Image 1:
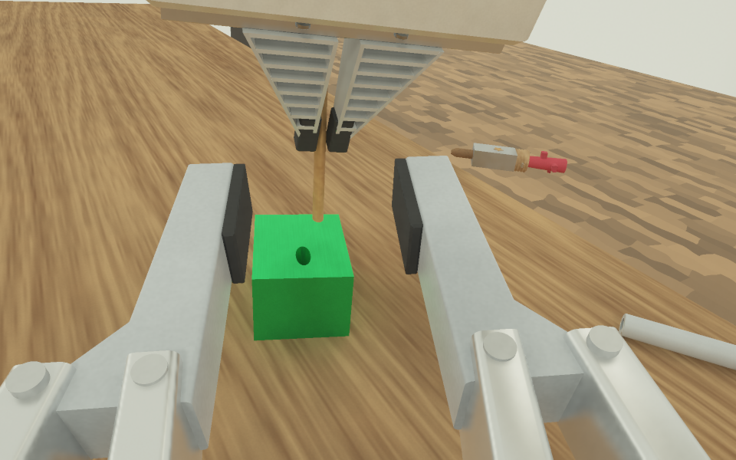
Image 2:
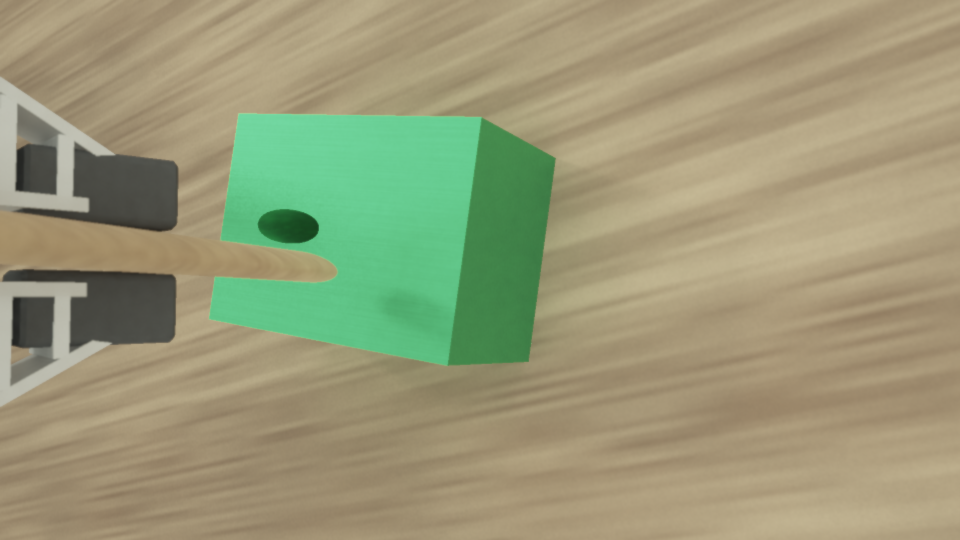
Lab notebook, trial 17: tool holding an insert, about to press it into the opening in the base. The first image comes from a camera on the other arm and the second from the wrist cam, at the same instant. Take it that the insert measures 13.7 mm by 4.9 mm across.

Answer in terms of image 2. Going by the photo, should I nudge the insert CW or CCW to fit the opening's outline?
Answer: Nudge it 2° CCW.
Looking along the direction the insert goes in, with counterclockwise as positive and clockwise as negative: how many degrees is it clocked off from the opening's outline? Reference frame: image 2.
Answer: -2°
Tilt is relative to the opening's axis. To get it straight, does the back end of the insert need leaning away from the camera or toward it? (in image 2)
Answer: Away from the camera
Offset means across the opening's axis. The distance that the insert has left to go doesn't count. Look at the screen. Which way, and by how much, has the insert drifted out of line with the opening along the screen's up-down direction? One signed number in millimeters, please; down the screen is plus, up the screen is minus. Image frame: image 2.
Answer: +7 mm
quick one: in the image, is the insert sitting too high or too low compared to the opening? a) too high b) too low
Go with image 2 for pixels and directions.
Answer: b
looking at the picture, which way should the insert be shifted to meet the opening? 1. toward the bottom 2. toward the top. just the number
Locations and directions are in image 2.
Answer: 2
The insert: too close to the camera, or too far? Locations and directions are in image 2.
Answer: Too close
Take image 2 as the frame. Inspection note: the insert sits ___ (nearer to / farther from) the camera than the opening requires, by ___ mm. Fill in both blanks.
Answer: Nearer to, 14 mm
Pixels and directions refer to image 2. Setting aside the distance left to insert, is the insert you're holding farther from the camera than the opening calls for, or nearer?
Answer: Nearer
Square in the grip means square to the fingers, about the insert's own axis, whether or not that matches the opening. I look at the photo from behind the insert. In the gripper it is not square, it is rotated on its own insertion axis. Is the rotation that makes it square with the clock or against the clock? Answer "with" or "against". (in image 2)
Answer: against
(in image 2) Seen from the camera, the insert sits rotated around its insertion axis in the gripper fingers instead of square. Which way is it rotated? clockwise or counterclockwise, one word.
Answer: clockwise
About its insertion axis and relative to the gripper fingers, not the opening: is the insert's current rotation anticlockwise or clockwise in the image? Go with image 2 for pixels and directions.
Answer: clockwise
